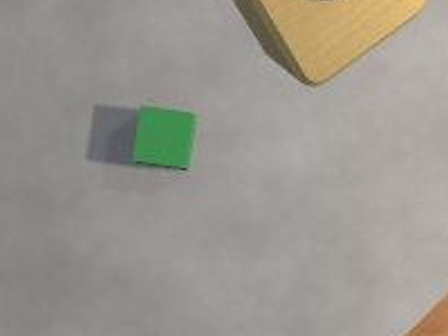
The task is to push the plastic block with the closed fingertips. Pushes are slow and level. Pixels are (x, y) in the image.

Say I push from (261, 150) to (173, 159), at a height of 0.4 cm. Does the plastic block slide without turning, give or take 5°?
No
